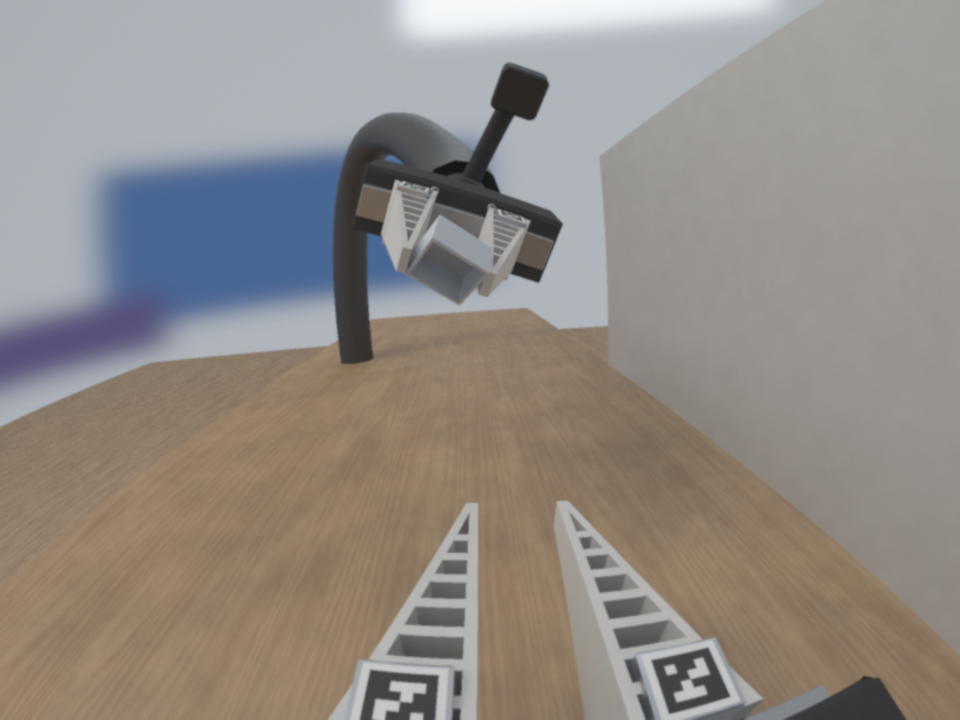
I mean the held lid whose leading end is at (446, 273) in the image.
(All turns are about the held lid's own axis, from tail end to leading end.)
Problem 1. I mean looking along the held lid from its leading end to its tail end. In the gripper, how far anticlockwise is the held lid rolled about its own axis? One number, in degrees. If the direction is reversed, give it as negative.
-18
